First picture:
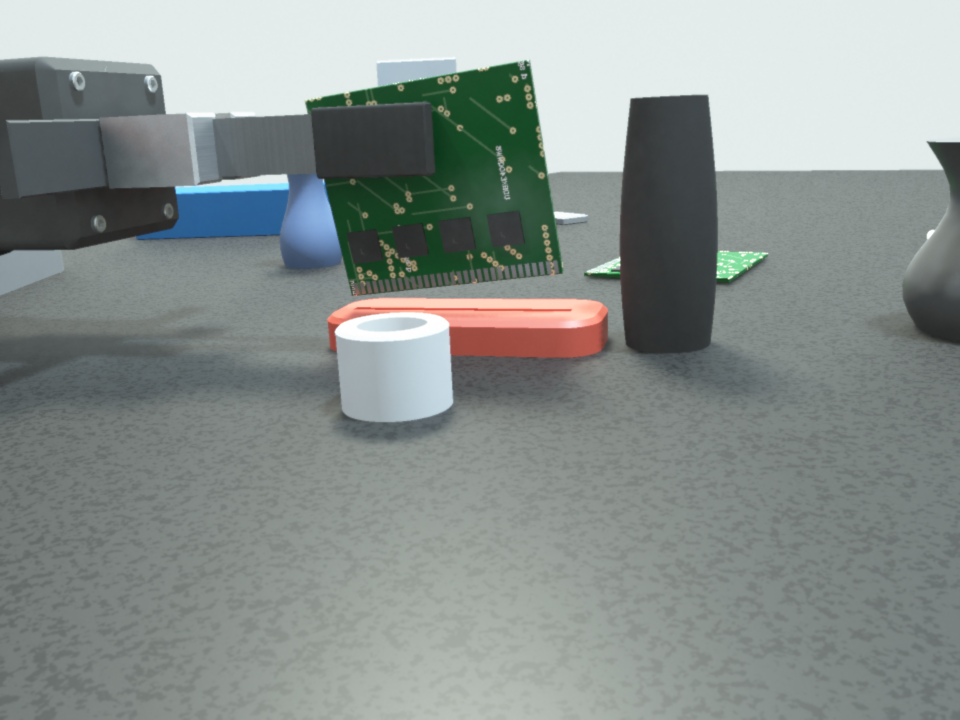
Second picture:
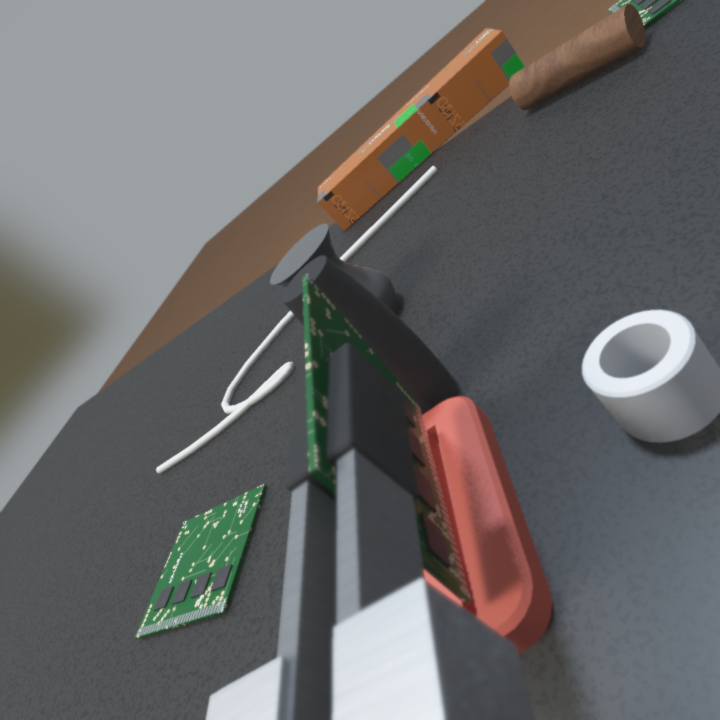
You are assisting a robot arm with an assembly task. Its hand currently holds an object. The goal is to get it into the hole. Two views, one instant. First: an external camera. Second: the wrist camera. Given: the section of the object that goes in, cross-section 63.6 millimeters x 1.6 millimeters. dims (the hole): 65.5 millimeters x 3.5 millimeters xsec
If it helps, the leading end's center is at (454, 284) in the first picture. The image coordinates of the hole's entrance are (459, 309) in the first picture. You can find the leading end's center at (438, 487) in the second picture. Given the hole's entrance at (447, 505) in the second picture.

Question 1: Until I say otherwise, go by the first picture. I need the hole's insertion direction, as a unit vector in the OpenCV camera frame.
[0.05, 0.97, 0.25]
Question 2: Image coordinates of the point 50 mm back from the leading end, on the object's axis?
(418, 107)
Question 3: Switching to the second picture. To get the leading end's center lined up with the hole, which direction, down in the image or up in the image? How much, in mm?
Down, 2.1 mm
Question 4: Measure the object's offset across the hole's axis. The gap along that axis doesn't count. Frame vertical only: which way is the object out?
Toward the top
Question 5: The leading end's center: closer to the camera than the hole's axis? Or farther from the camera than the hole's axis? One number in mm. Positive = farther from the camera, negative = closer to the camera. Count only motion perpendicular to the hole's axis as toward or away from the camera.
-1.6
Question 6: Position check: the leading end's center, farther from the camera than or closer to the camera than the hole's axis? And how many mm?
Closer, 1.6 mm
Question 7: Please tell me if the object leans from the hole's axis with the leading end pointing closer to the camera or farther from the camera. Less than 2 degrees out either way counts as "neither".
Farther
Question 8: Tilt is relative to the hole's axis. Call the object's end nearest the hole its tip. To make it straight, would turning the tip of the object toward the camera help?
Yes
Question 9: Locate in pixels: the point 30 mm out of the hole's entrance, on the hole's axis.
(375, 445)
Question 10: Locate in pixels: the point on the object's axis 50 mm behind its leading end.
(327, 372)
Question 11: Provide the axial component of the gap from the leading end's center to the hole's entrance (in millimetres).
7.7 mm
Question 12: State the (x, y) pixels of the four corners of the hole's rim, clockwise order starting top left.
(426, 430), (435, 424), (478, 615), (465, 622)
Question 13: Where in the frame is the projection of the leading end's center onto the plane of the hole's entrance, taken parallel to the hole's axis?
(455, 502)
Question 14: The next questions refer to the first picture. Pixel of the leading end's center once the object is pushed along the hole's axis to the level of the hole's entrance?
(455, 311)
